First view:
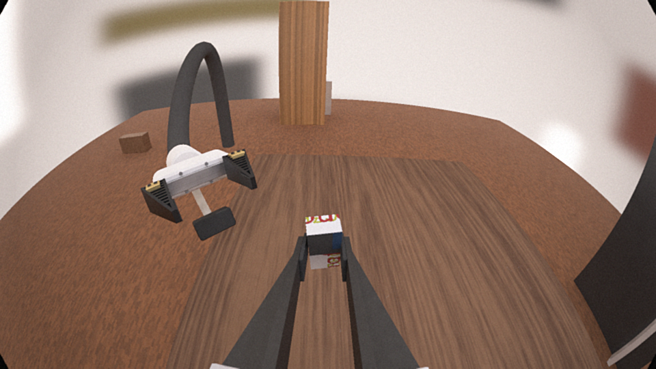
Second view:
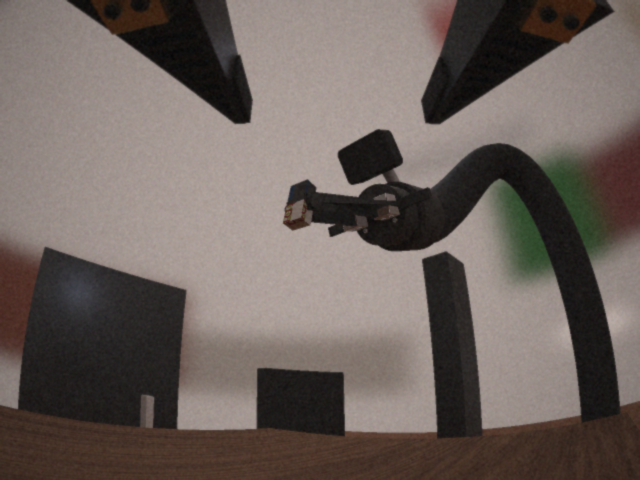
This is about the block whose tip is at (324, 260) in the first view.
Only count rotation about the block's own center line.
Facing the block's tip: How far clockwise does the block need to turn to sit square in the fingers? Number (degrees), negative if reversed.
-8

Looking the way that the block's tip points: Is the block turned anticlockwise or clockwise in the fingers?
Anticlockwise
